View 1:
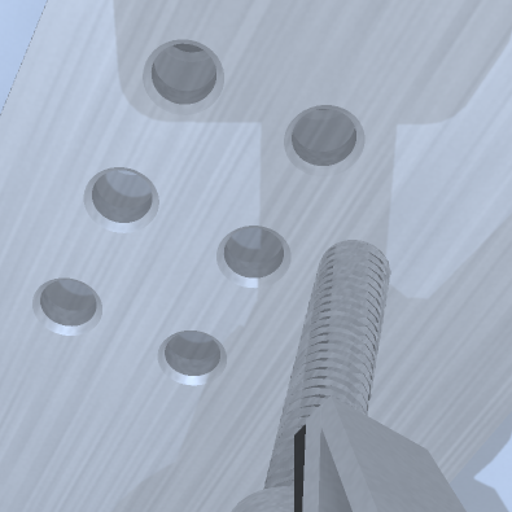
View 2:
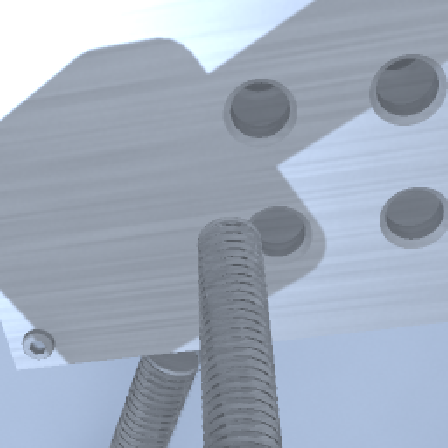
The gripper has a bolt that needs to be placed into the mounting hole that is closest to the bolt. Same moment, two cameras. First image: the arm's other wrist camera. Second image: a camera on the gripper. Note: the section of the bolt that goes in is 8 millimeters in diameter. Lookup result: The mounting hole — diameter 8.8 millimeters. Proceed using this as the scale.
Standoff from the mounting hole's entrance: 0.036 m
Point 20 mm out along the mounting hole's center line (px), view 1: [327, 218]
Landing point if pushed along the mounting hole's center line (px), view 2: [232, 114]
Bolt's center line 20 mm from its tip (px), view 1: [333, 374]
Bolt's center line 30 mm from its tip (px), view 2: [241, 426]
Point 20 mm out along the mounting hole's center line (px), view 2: [261, 178]

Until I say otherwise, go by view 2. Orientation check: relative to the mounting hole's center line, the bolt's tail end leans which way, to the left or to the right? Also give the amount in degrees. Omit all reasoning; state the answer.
Right, 3°
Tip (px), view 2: [229, 240]
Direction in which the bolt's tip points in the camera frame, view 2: [0.04, -0.71, 0.70]
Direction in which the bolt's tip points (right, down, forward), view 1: [0.25, -0.57, 0.79]
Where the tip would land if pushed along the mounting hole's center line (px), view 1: [343, 119]
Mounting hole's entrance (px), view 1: [324, 141]

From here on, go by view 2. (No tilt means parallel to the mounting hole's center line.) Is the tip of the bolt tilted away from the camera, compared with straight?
No
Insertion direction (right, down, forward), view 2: [0.10, -0.60, 0.79]
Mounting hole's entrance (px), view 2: [260, 113]
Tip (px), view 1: [354, 268]

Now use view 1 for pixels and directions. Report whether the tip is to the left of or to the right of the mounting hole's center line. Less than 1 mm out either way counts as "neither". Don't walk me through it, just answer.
Right

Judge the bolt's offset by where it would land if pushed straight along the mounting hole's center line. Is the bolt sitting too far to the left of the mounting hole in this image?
No
